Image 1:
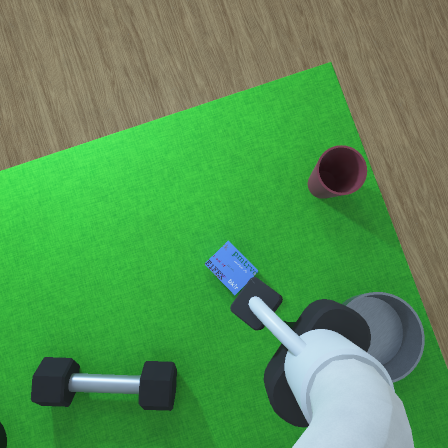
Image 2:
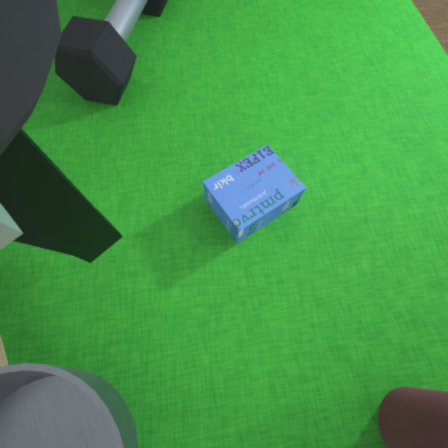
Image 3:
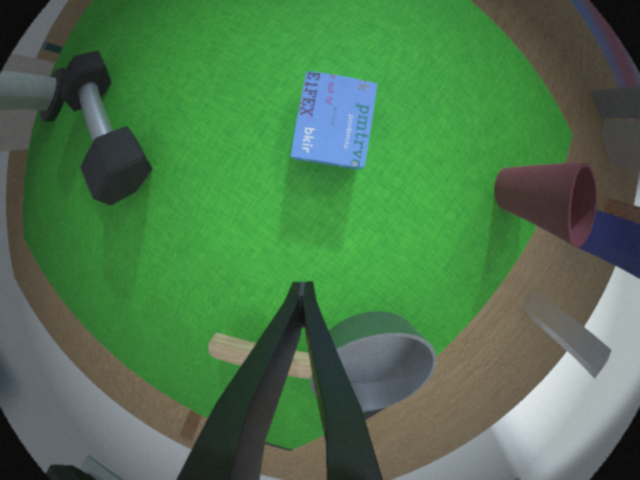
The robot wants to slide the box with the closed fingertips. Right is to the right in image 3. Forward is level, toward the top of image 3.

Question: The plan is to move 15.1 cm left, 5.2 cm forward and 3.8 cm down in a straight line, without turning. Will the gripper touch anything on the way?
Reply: No
